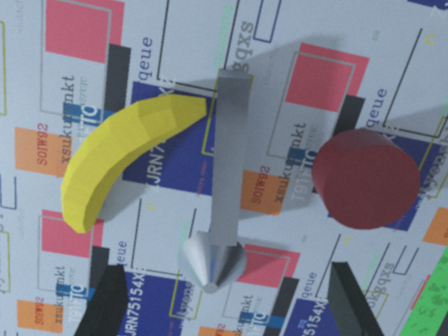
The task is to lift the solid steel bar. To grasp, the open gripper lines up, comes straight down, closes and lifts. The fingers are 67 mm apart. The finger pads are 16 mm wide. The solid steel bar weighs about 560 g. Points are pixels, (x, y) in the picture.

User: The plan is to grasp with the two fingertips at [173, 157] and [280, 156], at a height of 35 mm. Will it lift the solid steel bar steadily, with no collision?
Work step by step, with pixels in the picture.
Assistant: Way in: clear.
Between the pads: nothing. They close 5 mm short of it.
Answer: No.
